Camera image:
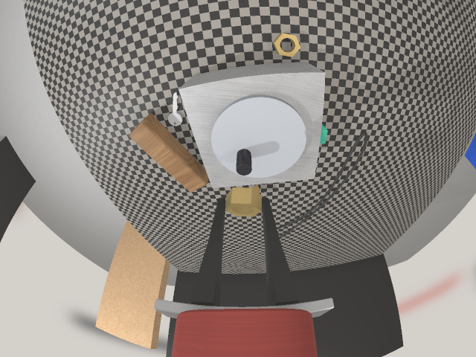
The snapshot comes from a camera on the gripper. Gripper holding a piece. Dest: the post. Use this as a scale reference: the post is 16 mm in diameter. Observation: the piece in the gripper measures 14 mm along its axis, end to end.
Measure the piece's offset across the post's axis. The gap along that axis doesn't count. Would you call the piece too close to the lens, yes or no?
Yes
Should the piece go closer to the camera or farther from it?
Farther
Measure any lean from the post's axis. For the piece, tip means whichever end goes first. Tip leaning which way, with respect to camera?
Toward the camera.
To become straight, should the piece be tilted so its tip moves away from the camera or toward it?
It should be tilted so its tip moves away from the camera.
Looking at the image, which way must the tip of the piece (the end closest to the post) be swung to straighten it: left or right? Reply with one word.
left
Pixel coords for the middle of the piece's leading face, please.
(244,195)
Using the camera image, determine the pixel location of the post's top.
(244,170)
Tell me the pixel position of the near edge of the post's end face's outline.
(244,164)
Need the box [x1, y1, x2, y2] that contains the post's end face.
[236, 164, 251, 175]
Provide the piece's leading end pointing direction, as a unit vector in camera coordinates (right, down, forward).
[0.10, -0.84, 0.54]
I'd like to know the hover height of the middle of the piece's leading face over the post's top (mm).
37.4 mm
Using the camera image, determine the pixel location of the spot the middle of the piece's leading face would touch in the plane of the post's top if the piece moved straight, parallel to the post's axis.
(244,165)
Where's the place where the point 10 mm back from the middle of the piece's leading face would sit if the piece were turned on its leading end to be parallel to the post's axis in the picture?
(244,205)
